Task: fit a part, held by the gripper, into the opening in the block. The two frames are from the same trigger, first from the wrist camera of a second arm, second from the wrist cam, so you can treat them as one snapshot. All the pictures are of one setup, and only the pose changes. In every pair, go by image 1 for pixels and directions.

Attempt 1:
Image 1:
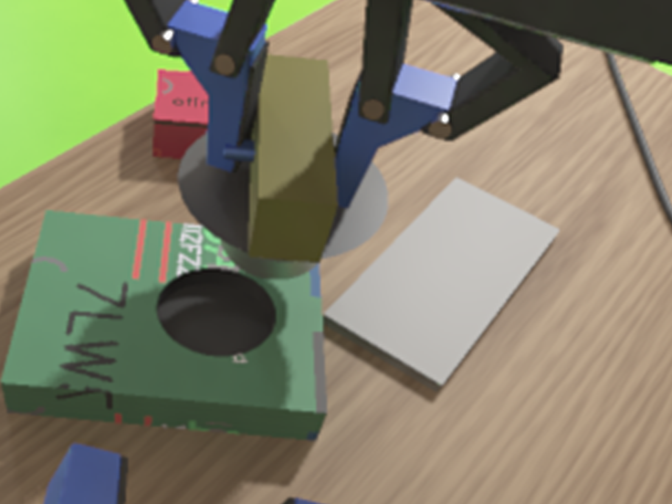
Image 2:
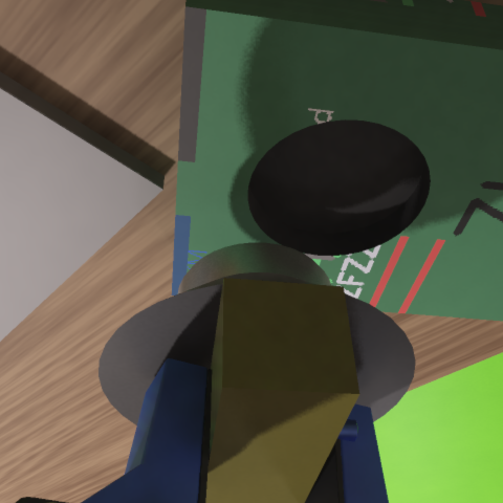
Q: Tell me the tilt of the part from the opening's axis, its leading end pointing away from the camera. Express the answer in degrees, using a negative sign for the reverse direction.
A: +2.0
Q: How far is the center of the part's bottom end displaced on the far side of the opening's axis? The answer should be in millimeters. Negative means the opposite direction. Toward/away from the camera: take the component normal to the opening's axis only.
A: +18
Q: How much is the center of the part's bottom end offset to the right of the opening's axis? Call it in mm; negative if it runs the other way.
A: +12

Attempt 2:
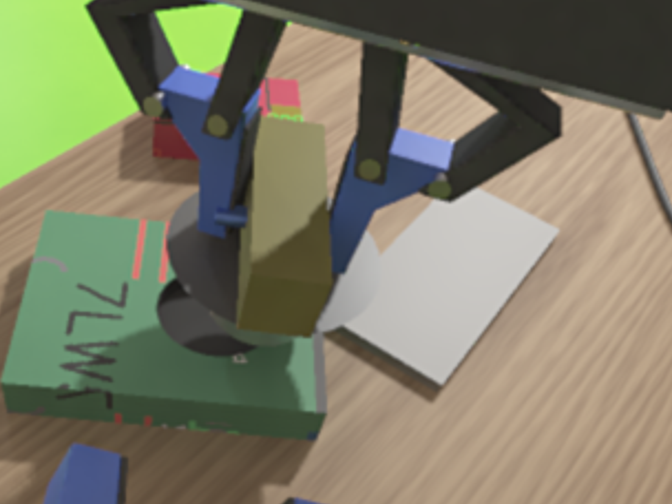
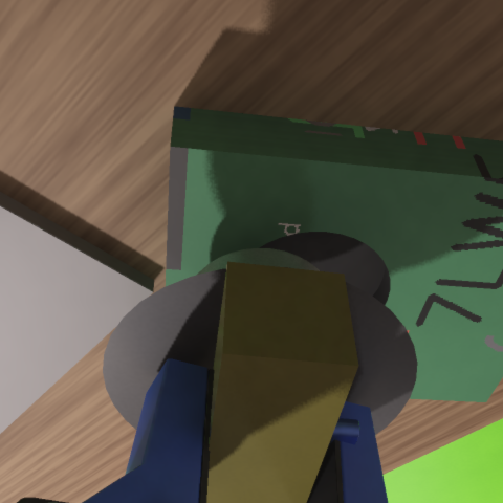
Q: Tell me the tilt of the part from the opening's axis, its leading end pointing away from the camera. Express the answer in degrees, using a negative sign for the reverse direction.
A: +1.2
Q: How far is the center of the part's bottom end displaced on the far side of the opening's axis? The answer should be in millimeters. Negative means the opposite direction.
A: -2
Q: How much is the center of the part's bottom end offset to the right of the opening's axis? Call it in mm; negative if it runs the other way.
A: +12
